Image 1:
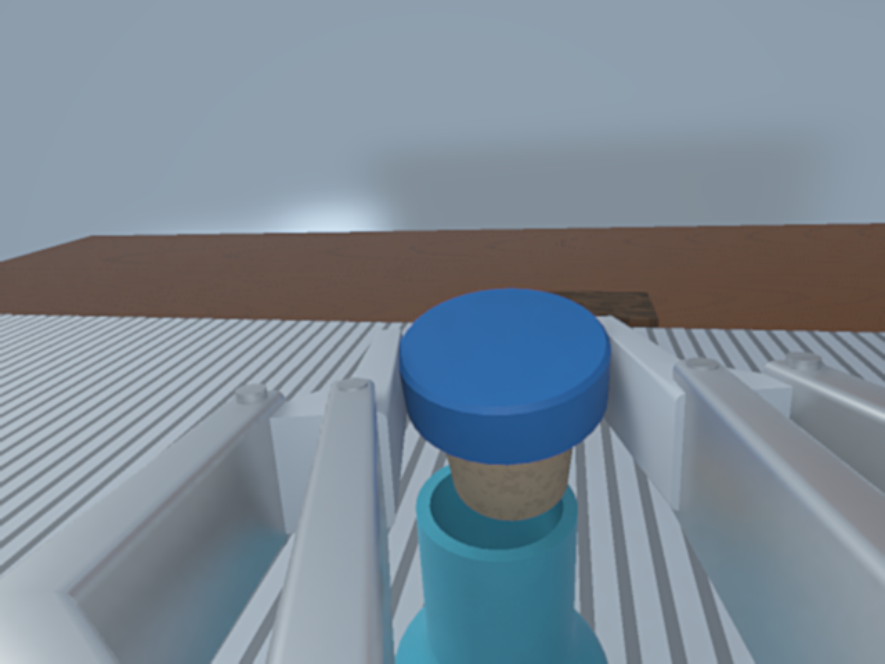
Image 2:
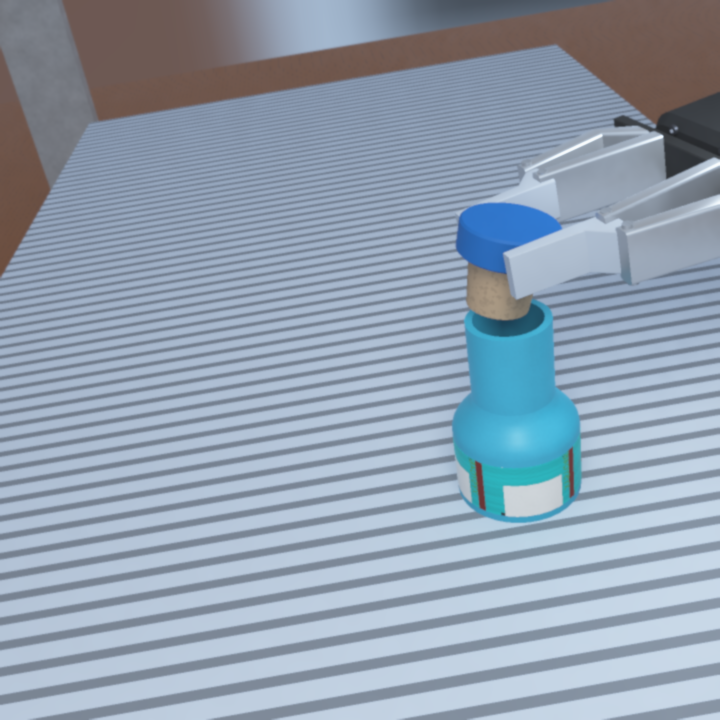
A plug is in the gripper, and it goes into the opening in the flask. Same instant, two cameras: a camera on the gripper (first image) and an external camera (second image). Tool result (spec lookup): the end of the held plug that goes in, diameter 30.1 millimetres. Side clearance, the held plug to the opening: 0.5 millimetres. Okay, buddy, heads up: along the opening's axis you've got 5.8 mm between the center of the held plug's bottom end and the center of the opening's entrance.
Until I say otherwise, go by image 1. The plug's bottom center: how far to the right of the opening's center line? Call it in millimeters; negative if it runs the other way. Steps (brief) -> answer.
Bottom at [510, 472], opening at [495, 501]
Gap along the axis ≈ 5.8 mm
Pushed straight in, it lands at [510, 492]
Its miss has a component of 15.0 px to the right
Scale that way ≈ 4.25 px/mm
Offset = 15.0 / 4.25 = 3.5 mm
Final answer: 3.5
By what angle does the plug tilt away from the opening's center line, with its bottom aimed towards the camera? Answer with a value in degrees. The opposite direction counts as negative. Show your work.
Bottom at [510, 472]
30 mm back along its center line: [503, 371]
If it were straight, that would be at [508, 356]
The difference has a component of 12.5 px nearer to the camera
At about 2.04 px/mm, that's 12.5 / 2.04 = 6.1 mm
Its rear end leans asin(6.1 / 30) = 12° that way, so its bottom points further from the camera
Final answer: -12
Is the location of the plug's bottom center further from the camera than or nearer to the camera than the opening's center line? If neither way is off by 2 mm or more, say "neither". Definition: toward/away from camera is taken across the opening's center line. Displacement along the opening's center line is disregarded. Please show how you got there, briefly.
Image 1: bottom at [510, 472], opening at [495, 501]
Image 2: bottom at [497, 304], opening at [508, 317]
Let g be the gap along the axis, d the offset away from image 1's camera, and s the offset to the right in image 1
s ≈ 3.5 mm
In image 1 it looks 6.4 mm out along the axis: 0.78 g + 0.63 d - 0.01 s = 6.4
In image 2 it looks -4.1 mm across the axis (right is positive): -0.95 d - 0.3 s = -4.1
Solving: g = 5.7 mm, d = 3.2 mm
Final answer: further
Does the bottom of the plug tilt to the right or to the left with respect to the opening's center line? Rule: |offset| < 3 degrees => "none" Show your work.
Bottom at [510, 472]
30 mm back along its center line: [503, 371]
If it were straight, that would be at [508, 356]
The difference has a component of 5.7 px to the left
At about 4.76 px/mm, that's 5.7 / 4.76 = 1.2 mm
Its rear end leans asin(1.2 / 30) = 2° that way, so its bottom points to the right
Final answer: none
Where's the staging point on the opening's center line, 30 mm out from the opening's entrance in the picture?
[492, 387]
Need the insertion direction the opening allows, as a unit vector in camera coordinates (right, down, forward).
[0.06, 0.93, 0.36]
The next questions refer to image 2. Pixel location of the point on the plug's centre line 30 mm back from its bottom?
[507, 240]
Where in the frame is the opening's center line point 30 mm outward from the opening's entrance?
[503, 255]
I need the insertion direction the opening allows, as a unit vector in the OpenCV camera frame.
[0.14, 0.84, 0.53]
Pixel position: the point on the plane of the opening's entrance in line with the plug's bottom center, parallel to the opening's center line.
[498, 315]
